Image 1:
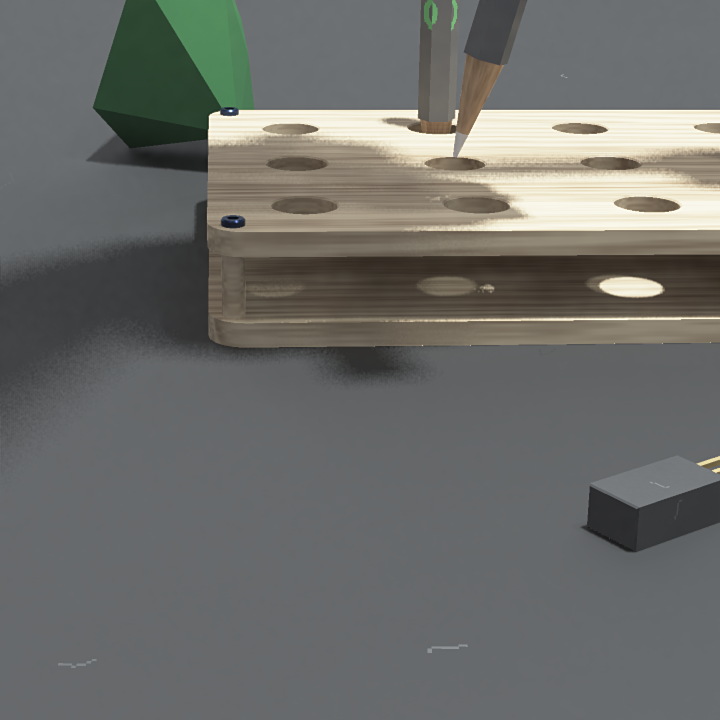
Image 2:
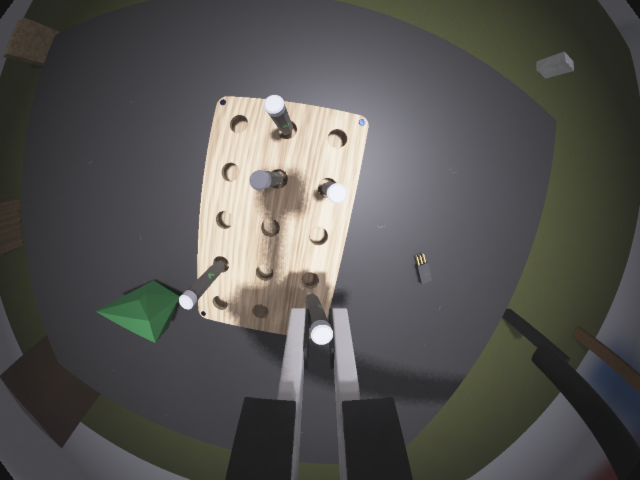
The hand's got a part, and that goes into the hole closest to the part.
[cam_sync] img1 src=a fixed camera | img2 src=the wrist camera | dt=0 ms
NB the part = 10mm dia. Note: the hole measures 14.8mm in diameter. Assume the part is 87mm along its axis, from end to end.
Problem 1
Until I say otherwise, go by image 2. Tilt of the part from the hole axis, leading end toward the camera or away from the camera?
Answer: Away
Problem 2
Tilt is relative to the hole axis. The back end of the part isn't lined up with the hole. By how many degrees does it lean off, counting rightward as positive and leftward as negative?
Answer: +4°
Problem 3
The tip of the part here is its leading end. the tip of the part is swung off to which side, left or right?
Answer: left
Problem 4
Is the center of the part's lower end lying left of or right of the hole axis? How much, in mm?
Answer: Left, 0.5 mm
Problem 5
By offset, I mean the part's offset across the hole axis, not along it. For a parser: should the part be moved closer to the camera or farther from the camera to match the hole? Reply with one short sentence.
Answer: It should be moved closer to the camera.
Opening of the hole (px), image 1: (477, 204)
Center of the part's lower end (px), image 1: (454, 156)
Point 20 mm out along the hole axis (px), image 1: (480, 115)
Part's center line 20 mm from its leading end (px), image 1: (481, 69)
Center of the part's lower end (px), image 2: (309, 292)
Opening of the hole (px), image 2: (310, 280)
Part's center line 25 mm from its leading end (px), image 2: (311, 300)
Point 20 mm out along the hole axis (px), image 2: (310, 291)
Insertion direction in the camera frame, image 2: [-0.04, -0.26, 0.97]
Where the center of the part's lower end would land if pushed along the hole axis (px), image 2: (309, 286)
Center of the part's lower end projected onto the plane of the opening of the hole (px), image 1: (453, 204)
